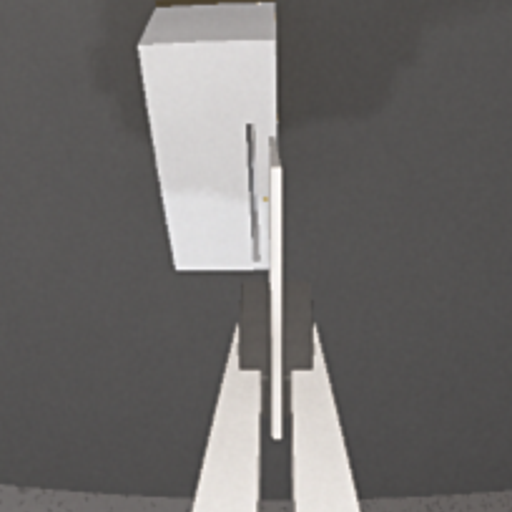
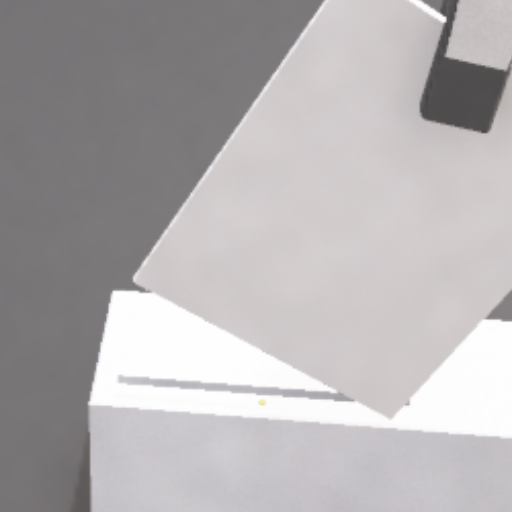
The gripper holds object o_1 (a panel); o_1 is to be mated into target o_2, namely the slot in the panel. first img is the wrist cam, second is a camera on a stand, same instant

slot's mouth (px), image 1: (253,199)
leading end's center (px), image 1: (272,228)
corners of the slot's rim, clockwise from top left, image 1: (245,123), (255,123), (260,261), (252,261)
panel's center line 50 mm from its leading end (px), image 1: (274,270)
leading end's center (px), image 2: (265,350)
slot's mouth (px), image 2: (263,390)
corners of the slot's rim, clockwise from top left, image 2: (117,374), (410,397), (410,406), (115,383)
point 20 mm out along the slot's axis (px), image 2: (268,320)
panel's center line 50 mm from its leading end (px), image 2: (397,187)
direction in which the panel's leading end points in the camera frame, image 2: [-0.52, 0.58, 0.63]
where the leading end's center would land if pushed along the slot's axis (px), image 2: (261,410)
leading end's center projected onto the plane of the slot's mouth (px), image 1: (272,198)
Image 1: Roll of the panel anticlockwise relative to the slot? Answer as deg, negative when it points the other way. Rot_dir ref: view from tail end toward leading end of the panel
-1
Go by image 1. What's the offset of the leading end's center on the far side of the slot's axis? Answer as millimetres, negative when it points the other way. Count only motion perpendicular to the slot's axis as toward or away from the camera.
-0.3
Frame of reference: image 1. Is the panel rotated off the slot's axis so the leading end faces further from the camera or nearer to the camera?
further
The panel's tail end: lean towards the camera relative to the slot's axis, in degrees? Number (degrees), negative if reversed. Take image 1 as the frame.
+28
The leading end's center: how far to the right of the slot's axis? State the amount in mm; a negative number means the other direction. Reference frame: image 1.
+7.1
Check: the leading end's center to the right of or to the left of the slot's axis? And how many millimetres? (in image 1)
right, 7.1 mm
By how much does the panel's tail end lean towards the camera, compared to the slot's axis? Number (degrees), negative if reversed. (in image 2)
+2
